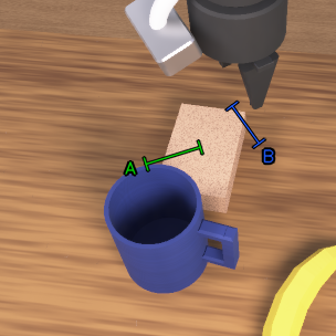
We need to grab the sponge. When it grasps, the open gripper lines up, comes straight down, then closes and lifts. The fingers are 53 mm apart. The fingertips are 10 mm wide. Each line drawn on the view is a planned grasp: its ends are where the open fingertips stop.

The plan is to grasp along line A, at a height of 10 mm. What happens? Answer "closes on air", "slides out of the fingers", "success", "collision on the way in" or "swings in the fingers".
collision on the way in
